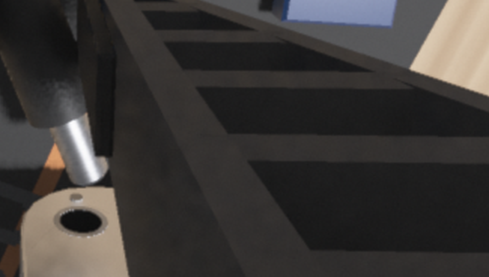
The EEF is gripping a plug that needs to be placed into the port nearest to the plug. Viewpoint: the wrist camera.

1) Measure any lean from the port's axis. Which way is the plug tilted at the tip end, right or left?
Right

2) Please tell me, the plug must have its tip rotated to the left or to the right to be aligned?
To the left.

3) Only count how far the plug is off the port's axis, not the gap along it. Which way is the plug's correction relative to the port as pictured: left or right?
Left

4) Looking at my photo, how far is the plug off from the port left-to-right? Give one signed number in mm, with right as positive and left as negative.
+1 mm

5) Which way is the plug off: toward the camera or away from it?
Toward the camera, 2 mm.

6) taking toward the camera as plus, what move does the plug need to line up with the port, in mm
-2 mm

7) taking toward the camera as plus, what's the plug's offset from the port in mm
+2 mm
